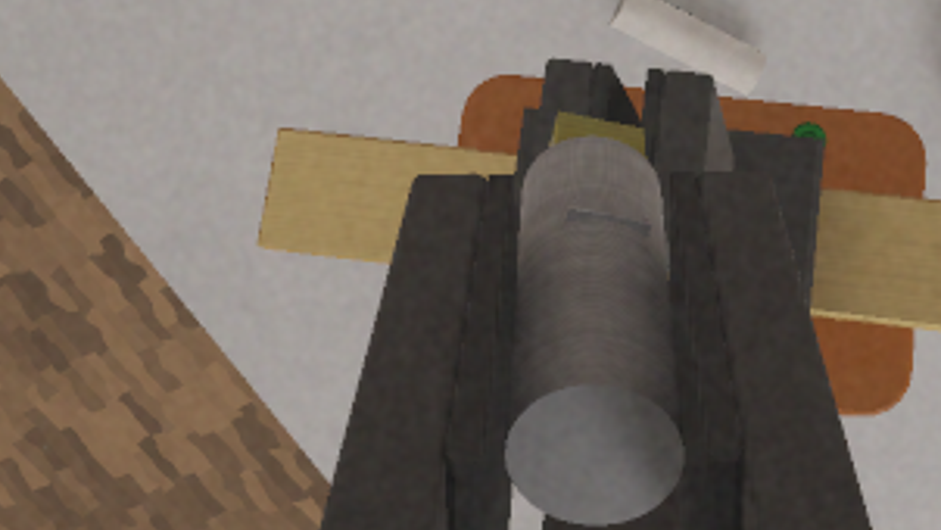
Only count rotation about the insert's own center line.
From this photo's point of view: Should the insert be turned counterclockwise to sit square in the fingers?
Yes
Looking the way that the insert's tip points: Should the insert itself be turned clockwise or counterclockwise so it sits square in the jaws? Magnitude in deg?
Counterclockwise, 14°
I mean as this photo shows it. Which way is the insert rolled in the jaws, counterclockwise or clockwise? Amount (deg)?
Clockwise, 14°
